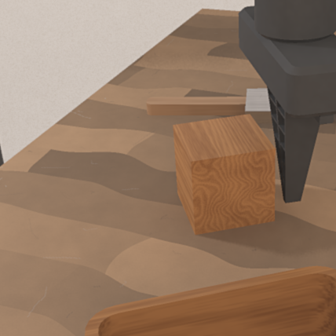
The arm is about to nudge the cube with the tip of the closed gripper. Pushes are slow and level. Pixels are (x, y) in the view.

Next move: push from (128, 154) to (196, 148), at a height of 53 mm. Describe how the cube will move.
It slides along with almost no turn.
